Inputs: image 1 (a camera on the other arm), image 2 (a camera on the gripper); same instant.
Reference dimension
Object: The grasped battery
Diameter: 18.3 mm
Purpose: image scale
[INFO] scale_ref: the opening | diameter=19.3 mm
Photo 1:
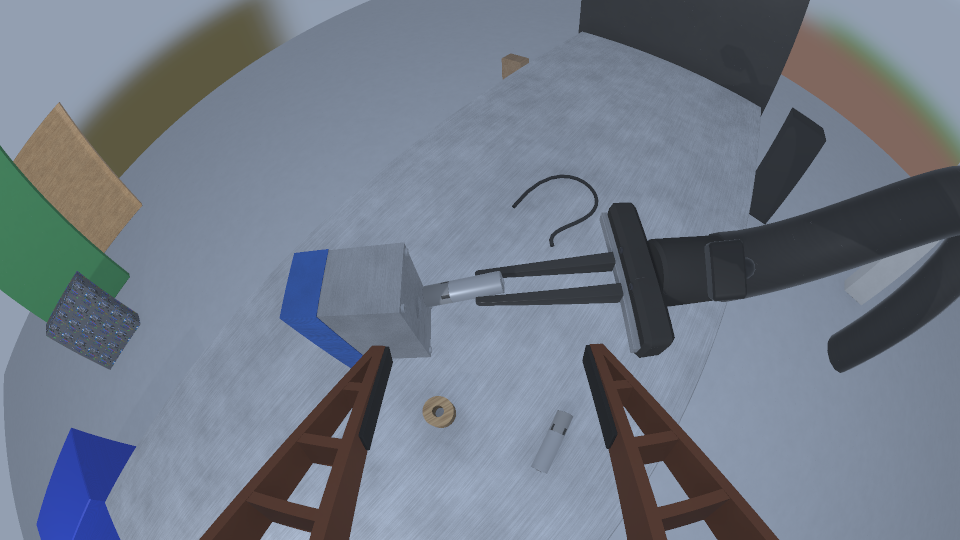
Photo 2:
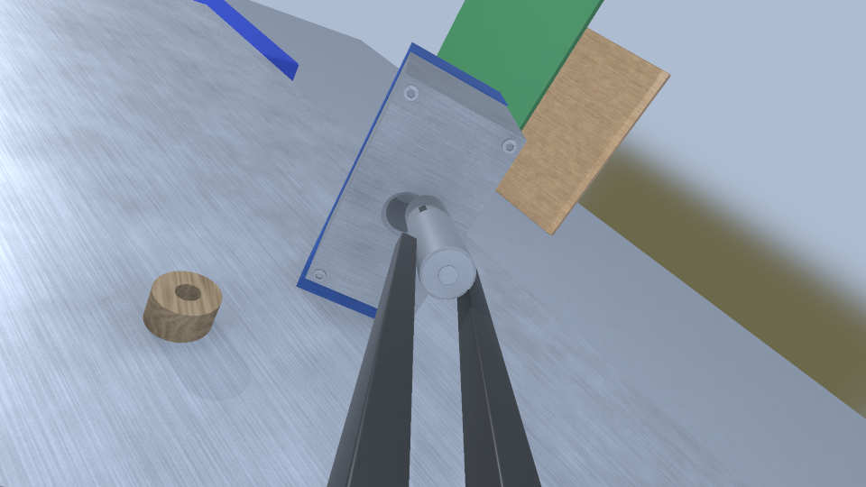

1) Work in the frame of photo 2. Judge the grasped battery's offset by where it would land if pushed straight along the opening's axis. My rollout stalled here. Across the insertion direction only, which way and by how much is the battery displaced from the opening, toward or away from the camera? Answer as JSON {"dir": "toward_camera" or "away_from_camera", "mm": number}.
{"dir": "toward_camera", "mm": 5}

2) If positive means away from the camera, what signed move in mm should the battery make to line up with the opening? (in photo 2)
+5 mm

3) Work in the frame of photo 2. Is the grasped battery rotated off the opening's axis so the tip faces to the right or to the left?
Left

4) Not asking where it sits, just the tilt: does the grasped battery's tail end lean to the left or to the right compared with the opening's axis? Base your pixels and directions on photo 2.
Right

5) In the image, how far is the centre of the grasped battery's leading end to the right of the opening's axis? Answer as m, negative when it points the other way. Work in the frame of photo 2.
0.009

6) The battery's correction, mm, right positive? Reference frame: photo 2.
-9 mm

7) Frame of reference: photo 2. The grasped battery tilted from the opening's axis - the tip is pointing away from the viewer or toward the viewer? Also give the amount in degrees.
Away, 9 degrees
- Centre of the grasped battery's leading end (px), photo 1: (426, 296)
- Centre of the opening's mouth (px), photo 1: (418, 307)
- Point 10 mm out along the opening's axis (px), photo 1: (430, 306)
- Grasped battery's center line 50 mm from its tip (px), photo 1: (484, 285)
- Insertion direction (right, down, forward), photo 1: [-1.00, 0.08, 0.03]
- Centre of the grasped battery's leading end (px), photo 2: (425, 215)
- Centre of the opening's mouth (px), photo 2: (406, 215)
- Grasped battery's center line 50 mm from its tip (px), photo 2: (441, 256)
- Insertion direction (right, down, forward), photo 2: [-0.01, -0.48, 0.88]
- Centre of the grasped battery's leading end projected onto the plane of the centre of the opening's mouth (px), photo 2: (426, 207)
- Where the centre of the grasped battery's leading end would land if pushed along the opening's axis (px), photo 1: (416, 297)
